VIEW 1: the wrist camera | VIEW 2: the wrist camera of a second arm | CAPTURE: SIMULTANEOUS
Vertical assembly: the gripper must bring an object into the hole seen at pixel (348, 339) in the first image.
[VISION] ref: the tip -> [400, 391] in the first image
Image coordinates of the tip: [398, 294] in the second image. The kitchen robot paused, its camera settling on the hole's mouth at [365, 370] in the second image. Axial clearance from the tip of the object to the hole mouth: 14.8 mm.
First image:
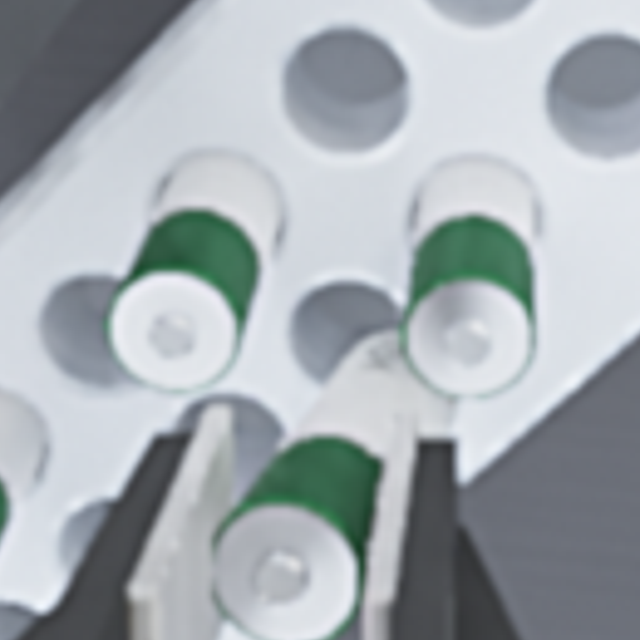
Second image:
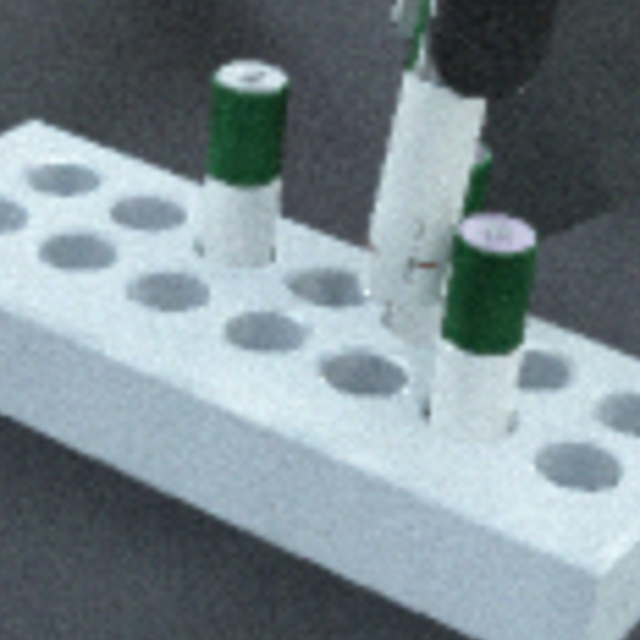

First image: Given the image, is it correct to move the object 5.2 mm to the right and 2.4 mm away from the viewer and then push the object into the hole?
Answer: Not yet. That move goes the wrong way. Swing the object's rear end 8° to the right and 7° away from the viewer, pivoting on its tip. Shift the object 5.2 mm to the left and 2.4 mm away from the viewer. Then push it straight in.
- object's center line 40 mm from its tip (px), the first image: [297, 554]
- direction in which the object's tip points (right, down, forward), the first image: [0.13, -0.32, 0.94]
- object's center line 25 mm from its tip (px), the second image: [440, 109]
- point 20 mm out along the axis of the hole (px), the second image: [381, 238]
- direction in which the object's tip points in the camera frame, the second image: [-0.19, 0.90, 0.40]
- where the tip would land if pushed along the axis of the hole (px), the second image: [385, 392]
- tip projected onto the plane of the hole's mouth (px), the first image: [408, 325]
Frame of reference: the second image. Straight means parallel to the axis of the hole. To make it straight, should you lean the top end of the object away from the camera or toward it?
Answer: toward
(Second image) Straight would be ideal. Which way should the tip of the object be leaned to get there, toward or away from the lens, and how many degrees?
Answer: Away from the lens, 9°
